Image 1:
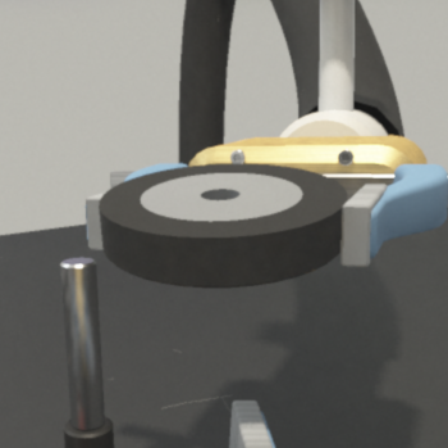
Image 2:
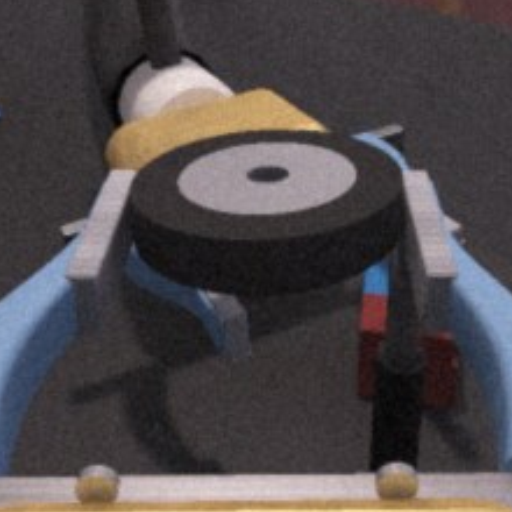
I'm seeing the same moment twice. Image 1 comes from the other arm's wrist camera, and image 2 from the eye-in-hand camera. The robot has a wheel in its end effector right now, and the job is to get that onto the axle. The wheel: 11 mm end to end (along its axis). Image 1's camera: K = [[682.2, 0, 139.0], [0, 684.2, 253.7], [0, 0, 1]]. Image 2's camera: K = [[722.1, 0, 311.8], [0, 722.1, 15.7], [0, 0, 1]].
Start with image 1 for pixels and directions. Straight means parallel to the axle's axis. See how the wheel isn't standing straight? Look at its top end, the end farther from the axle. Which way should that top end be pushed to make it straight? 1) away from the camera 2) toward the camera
1
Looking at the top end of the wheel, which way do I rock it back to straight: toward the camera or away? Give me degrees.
Away from the camera, 9°
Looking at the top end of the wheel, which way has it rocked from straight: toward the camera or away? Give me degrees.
Toward the camera, 9°
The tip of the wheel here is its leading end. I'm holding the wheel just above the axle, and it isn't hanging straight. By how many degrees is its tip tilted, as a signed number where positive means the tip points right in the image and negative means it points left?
2°
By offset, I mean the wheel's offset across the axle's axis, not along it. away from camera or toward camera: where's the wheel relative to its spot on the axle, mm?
toward camera, 2.3 mm
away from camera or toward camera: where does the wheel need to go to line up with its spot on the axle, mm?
away from camera, 2.3 mm
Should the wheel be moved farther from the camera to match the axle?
Yes
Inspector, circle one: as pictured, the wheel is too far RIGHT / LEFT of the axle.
Right
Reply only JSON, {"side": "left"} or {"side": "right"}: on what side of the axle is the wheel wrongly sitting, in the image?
{"side": "right"}
